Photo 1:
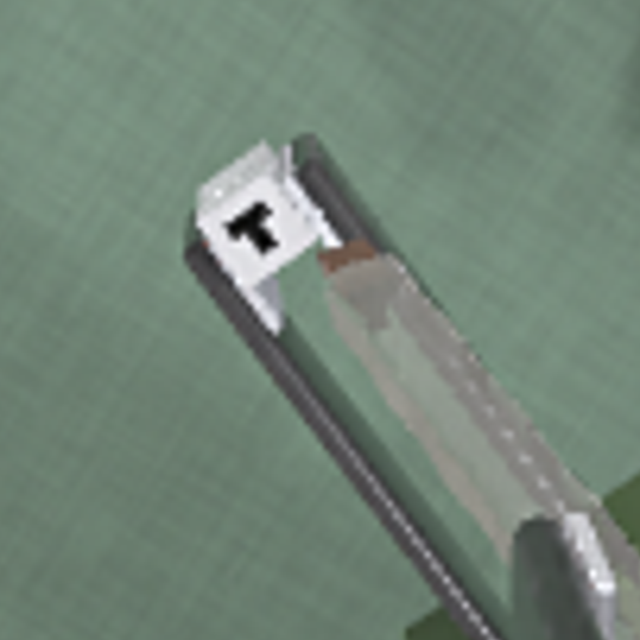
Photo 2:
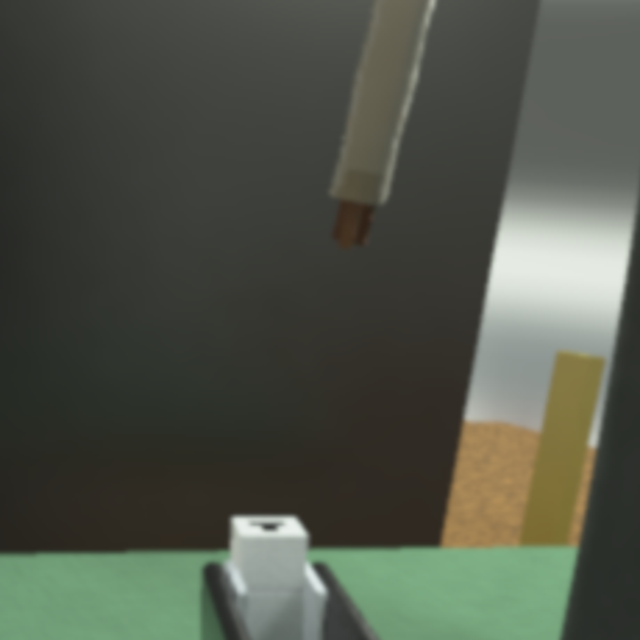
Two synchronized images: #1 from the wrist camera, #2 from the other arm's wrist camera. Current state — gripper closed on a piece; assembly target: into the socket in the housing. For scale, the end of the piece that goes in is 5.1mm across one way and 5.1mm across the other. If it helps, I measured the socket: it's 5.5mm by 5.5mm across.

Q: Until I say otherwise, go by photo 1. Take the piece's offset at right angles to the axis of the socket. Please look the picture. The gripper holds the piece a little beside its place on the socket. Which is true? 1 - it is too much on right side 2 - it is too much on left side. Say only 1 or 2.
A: 1

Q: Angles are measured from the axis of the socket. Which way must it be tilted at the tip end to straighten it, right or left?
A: right

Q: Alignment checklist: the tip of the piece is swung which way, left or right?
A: left

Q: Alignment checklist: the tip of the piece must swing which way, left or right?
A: right

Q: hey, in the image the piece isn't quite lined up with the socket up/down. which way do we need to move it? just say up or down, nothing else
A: down

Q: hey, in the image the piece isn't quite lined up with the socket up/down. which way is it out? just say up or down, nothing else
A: up

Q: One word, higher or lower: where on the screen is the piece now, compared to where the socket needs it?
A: higher

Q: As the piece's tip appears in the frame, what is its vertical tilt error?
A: Tip tilted up

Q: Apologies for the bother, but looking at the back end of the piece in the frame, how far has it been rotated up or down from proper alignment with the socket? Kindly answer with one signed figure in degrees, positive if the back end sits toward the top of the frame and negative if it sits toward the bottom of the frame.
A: -10.5°

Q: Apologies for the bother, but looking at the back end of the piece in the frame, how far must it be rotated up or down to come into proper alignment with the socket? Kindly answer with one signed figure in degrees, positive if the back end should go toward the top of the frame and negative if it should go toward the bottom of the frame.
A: +10.5°
